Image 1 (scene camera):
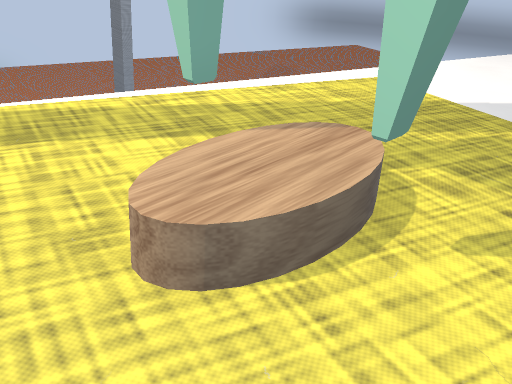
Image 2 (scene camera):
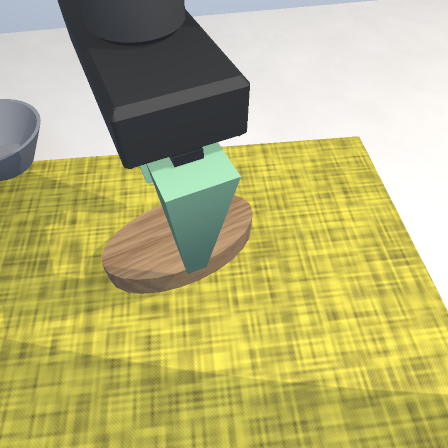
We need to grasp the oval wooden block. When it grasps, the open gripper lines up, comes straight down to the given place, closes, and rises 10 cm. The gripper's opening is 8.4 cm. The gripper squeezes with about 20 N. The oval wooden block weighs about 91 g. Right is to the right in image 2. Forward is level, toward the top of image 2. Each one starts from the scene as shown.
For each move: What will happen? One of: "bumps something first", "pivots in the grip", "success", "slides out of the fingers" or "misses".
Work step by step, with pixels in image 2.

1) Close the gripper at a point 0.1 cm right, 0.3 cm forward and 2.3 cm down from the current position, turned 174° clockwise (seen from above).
Open fingertips: (156, 200) and (203, 275)
Their height above the table: 2.0 cm
Way in: clear.
The fingers overlap it by 0.3 cm from their tips.
Width at the pads: 6.5 cm
Once gripped, the pads press on it head-on.
Weight: about 91 g
Center of mass: (181, 240), 0.2 cm horizontally from the middle of where it's gripped
The pads can hold that.
Answer: success

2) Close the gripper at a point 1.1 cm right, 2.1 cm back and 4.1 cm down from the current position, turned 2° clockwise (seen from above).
Open fingertips: (173, 232) and (209, 318)
Their height above the table: 0.3 cm
Way in: a finger hits the oval wooden block at (164, 219).
Answer: bumps something first

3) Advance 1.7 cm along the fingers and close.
Open fingertips: (158, 195) and (195, 277)
Their height above the table: 2.7 cm
Way in: clear.
Between the pads: nothing. They close 0.4 cm short of it.
Answer: misses

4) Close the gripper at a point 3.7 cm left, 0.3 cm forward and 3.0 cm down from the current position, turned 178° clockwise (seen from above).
Open fingertips: (116, 202) and (150, 280)
Their height above the table: 1.4 cm
Way in: a finger hits the oval wooden block at (141, 277).
Answer: bumps something first

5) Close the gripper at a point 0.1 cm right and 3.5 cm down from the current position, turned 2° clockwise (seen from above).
Open fingertips: (162, 209) and (196, 289)
Their height above the table: 0.8 cm
Way in: clear.
The fingers overlap it by 1.5 cm from their tips.
Width at the pads: 6.6 cm
Once gripped, the pads press on it head-on.
Weight: about 91 g
Center of mass: (181, 240), 0.4 cm horizontally from the middle of where it's gripped
The pads can hold that.
Answer: success

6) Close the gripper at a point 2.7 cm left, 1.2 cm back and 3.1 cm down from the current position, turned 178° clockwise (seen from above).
Open fingertips: (124, 218) and (160, 300)
Their height above the table: 1.3 cm
Way in: clear.
The fingers overlap it by 1.0 cm from their tips.
Width at the pads: 5.9 cm
Once gripped, the pads press on it about 10° from head-on.
Weight: about 91 g
Center of mass: (181, 240), 3.4 cm horizontally from the middle of where it's gripped
The pads can hold that.
Answer: success

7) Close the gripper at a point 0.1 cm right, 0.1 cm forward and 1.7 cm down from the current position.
Open fingertips: (159, 195) and (197, 276)
Their height above the table: 2.7 cm
Way in: clear.
Between the pads: nothing. They close 0.4 cm short of it.
Answer: misses
